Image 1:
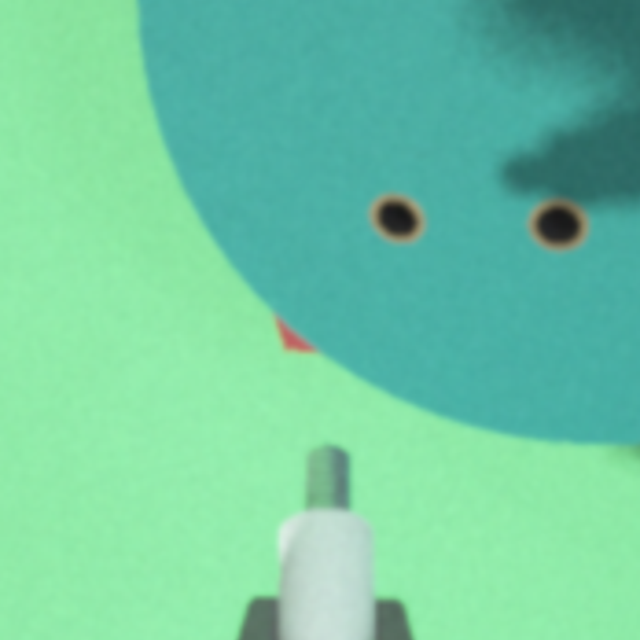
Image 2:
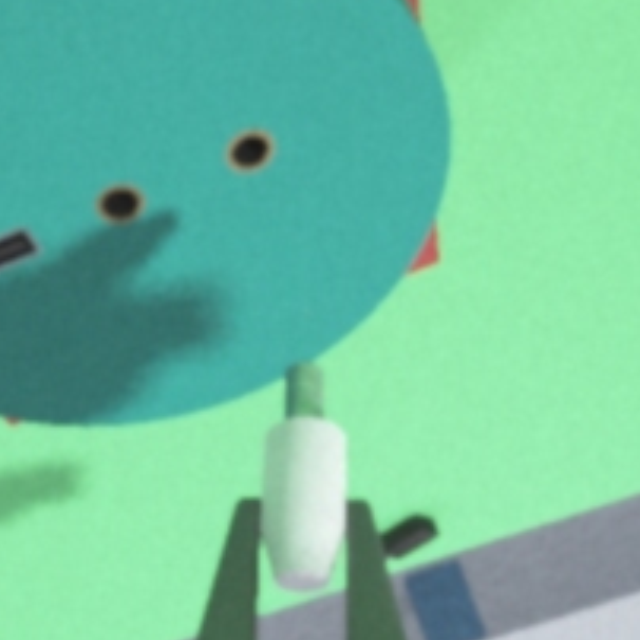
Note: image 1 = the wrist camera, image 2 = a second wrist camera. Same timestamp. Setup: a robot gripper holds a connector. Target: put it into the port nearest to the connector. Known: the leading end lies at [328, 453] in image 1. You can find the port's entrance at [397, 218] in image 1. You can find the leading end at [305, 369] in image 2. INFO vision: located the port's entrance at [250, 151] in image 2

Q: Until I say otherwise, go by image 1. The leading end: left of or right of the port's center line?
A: Right
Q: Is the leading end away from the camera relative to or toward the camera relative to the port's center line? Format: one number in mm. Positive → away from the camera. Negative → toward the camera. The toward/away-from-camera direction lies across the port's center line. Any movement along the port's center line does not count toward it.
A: -0.8
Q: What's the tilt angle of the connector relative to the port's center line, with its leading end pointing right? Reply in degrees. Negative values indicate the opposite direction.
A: -17
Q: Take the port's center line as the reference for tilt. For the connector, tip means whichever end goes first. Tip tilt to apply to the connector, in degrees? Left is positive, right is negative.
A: -17°
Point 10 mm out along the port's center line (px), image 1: [375, 272]
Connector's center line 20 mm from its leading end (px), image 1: [326, 605]
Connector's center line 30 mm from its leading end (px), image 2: [302, 574]
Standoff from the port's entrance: 39.4 mm
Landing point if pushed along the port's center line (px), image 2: [231, 156]
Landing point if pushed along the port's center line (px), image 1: [418, 222]
